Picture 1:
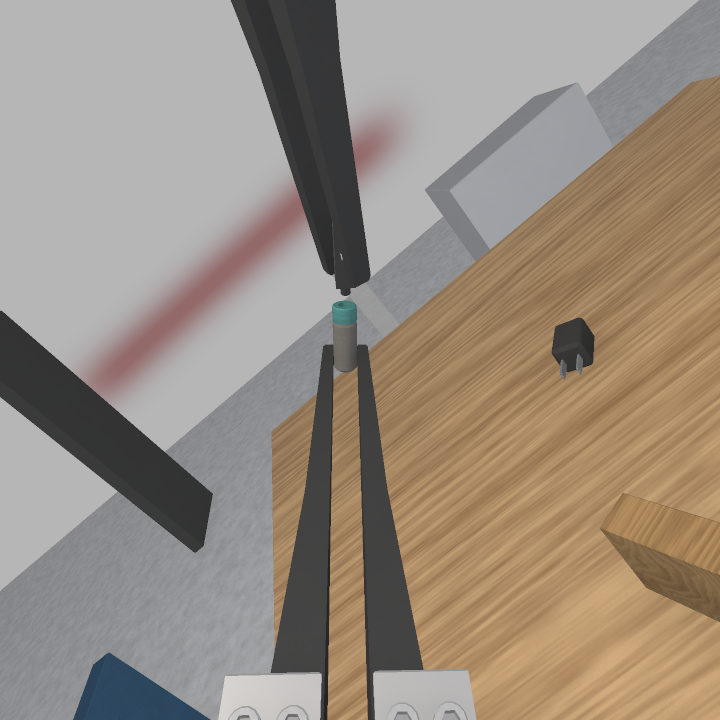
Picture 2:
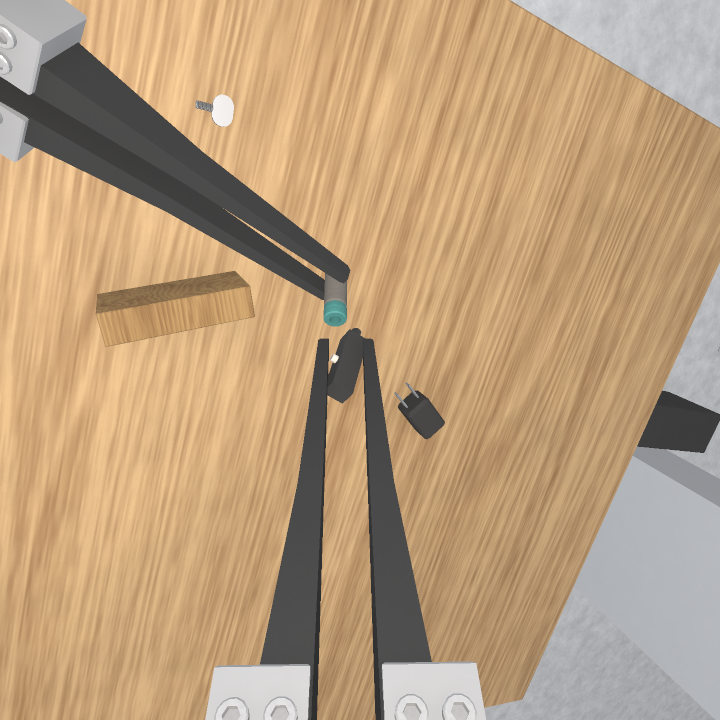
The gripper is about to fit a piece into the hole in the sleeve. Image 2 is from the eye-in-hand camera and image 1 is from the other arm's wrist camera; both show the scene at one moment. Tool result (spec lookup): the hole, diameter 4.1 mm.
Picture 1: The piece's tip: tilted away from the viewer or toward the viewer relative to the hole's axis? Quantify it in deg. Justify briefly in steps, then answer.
If it were straight, the piece would be seen about 70° from end-on
It's seen about 55° from end-on
Its tail end leans 70 - 55 = 15° toward the viewer, so its tip points away from the viewer
Final answer: 15° away
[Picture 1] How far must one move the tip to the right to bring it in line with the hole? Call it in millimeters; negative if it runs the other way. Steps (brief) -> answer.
Tip at (345, 293), hole at (344, 304)
Gap along the axis ≈ 0.5 mm
Pushed straight in, it lands at (345, 294)
Its miss has a component of 1.5 px to the right
Scale that way ≈ 2.95 px/mm
Offset = 1.5 / 2.95 = 0.5 mm
Final answer: -0.5
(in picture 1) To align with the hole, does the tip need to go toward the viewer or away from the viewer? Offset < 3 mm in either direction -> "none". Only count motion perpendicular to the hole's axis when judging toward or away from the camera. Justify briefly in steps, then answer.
Picture 1: tip at (345, 293), hole at (344, 304)
Picture 2: tip at (356, 331), hole at (335, 319)
Let g be the gap along the axis, d the offset away from picture 1's camera, and s the offset to the right in picture 1
s ≈ 0.5 mm
In picture 1 it looks 4.0 mm out along the axis: 0.93 g + 0.37 d = 4.0
In picture 2 it looks 7.8 mm across the axis (right is positive): 0.85 d - 0.53 s = 7.8
Solving: g = 0.5 mm, d = 9.5 mm
Final answer: toward
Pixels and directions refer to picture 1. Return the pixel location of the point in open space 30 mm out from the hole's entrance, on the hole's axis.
(342, 212)
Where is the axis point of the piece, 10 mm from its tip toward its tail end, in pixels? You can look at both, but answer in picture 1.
(344, 268)
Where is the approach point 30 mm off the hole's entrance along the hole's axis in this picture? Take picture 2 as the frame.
(333, 391)
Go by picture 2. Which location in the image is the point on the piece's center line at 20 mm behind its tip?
(344, 370)
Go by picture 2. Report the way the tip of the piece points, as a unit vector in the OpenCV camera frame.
[0.19, -0.68, 0.71]
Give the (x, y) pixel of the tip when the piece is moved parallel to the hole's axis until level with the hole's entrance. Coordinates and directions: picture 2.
(356, 330)
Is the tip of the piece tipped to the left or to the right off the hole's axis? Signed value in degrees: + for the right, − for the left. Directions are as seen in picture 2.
12
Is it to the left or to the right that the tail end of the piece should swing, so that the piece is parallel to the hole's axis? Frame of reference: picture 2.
right
